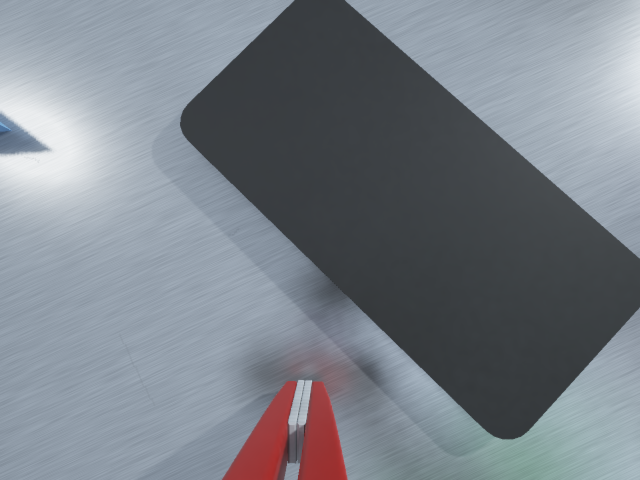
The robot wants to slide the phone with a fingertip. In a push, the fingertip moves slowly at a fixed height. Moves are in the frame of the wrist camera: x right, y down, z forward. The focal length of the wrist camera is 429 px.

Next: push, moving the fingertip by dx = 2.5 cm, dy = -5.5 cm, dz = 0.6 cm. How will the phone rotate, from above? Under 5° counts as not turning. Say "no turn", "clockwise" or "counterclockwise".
no turn

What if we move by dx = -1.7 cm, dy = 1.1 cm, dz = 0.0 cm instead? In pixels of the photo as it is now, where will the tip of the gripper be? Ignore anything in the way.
[254, 427]

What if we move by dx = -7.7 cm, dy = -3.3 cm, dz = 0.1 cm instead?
[82, 298]
